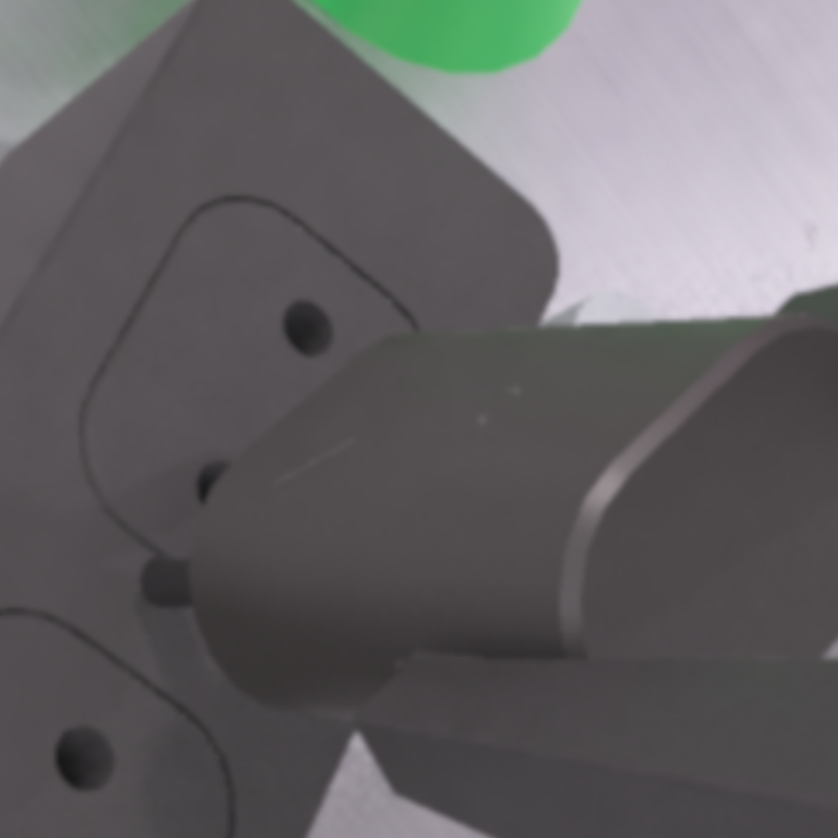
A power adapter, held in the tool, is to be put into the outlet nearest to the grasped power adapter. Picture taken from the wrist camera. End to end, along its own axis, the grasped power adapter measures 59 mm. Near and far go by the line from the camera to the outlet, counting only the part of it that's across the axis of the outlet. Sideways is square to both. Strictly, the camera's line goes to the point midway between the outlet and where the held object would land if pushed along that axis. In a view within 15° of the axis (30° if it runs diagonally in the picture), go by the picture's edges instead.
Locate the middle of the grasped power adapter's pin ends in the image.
(236, 512)
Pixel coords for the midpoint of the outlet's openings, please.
(266, 408)
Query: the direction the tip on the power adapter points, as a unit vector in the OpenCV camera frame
[-0.59, 0.00, 0.81]
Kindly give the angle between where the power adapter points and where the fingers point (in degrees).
0.0
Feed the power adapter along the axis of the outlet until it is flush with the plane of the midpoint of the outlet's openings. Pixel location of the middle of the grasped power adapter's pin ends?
(219, 521)
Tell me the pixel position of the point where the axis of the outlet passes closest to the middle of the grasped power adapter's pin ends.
(284, 398)
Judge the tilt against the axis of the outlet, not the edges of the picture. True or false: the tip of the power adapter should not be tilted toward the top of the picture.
True
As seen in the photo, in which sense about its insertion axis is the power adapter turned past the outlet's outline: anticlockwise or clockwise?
clockwise
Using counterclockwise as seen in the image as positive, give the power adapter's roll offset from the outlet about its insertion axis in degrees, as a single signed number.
-16.7
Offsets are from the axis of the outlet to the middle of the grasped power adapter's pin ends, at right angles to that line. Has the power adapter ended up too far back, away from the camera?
No
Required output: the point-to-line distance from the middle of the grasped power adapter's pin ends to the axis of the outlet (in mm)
12.2
